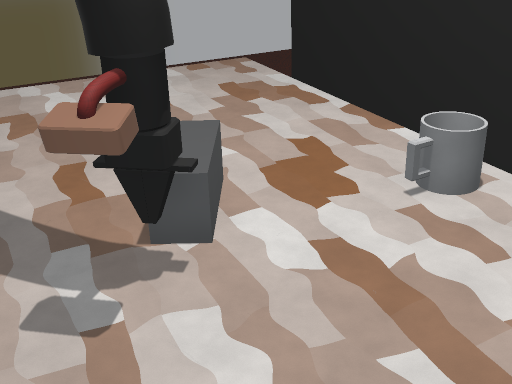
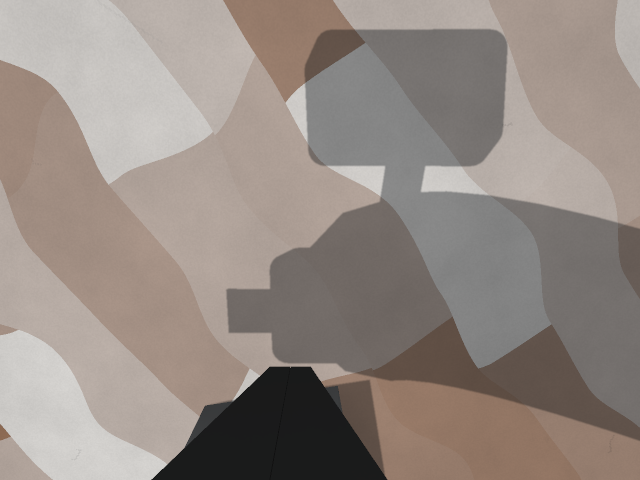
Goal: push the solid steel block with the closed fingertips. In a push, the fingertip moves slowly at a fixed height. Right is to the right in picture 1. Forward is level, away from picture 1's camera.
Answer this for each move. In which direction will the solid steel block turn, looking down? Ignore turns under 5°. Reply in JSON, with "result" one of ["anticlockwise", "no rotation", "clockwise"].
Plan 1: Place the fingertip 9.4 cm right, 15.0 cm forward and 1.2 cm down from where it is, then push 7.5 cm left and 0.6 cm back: {"result": "anticlockwise"}
